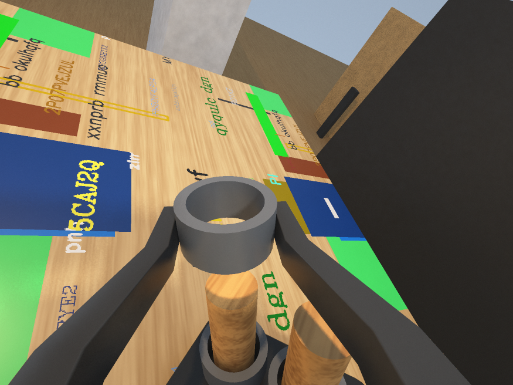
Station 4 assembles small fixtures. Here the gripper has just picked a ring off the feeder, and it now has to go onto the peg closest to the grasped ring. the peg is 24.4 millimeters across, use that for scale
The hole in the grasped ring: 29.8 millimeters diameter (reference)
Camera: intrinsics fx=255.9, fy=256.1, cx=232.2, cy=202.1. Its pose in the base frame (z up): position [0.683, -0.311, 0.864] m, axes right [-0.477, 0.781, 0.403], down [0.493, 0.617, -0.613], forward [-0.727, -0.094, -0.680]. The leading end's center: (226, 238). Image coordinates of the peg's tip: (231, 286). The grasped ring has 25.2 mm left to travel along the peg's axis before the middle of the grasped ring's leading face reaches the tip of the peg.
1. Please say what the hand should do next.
Move the ring 4 mm closer to the camera. Then push it straight on.

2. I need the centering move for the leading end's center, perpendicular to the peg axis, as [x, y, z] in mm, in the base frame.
[3.0, 2.8, 1.5]

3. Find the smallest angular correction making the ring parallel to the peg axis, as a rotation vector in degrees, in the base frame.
[0, 0, 0]

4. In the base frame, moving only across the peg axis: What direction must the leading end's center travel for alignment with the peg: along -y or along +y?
+y

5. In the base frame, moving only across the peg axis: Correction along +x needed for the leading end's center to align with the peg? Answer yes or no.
yes
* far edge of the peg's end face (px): (230, 266)
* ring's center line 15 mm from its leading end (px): (225, 209)
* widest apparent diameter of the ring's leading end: 93 px
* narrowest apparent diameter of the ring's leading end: 63 px
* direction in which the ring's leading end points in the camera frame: [0.02, 0.83, 0.55]
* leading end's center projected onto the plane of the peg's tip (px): (228, 278)
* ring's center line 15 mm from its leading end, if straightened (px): (225, 209)
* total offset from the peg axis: 4 mm
